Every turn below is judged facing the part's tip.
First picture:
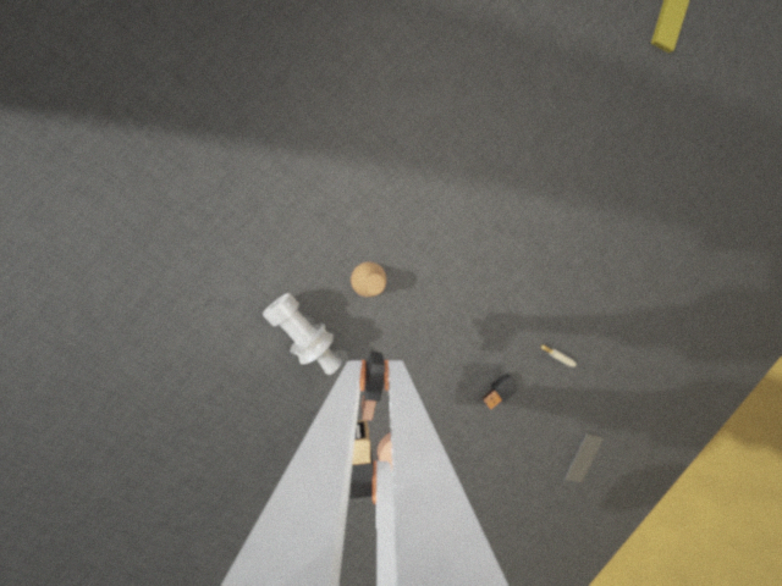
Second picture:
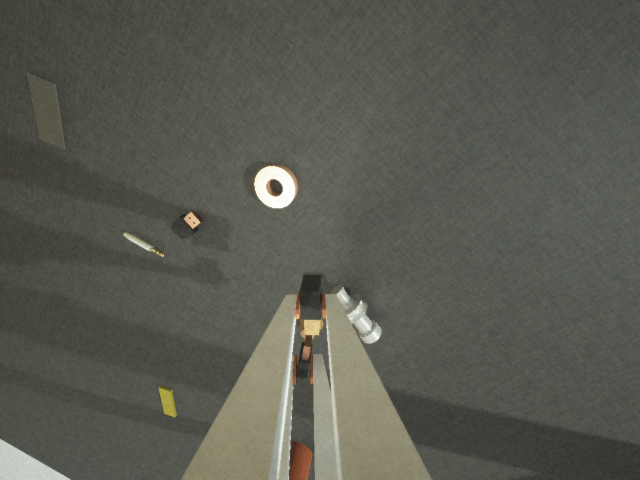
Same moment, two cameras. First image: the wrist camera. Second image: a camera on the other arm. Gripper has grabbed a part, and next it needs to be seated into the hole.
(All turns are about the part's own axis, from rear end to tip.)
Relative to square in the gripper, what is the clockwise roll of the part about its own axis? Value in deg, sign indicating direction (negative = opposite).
+7
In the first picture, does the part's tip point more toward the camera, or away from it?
Away
